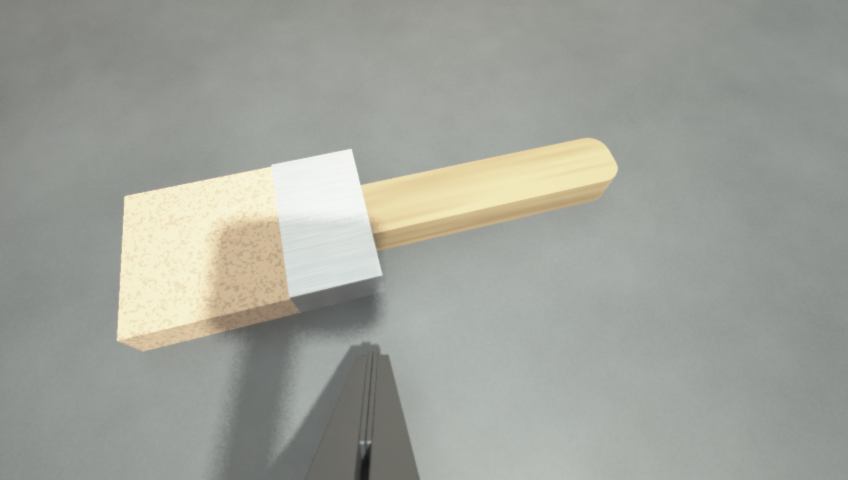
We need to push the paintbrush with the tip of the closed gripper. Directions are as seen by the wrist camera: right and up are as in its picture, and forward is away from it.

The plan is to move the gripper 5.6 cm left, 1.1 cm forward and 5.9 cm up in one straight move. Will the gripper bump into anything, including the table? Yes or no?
Yes

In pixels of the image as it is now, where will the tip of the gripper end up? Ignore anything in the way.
[184, 157]

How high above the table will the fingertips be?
2.5 cm
